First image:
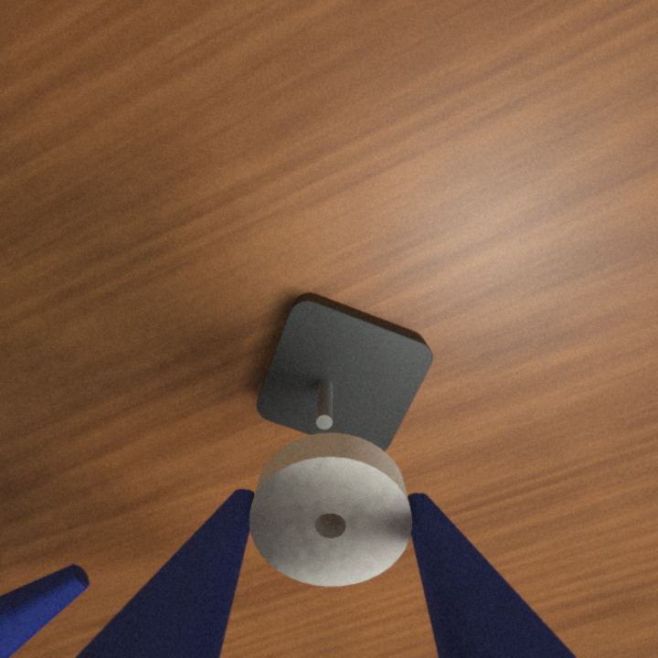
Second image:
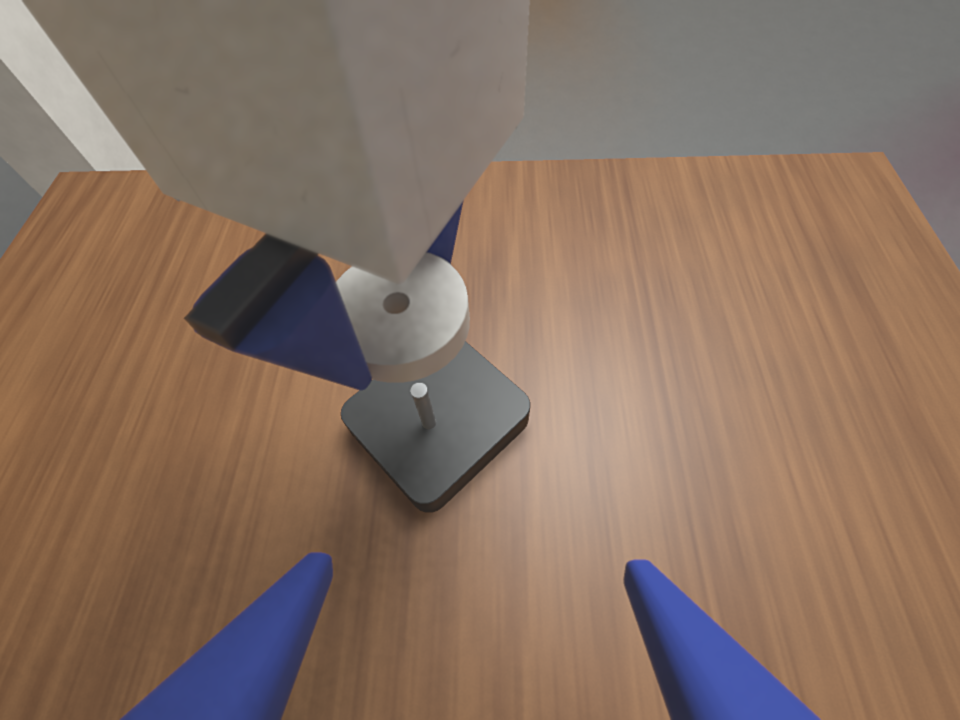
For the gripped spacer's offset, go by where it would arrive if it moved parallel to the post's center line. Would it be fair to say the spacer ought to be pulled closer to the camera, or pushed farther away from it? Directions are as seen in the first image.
pushed
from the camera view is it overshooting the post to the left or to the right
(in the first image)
to the right
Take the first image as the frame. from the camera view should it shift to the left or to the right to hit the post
to the left
